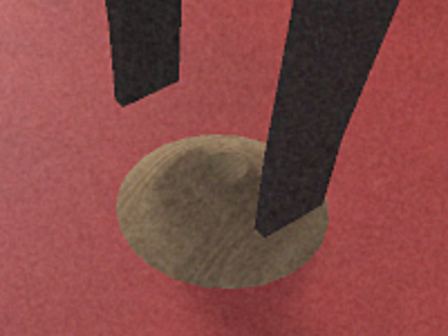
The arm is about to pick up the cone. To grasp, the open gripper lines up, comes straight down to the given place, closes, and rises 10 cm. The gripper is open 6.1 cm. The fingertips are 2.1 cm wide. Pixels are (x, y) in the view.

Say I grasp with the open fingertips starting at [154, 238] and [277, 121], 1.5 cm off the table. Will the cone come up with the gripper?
No
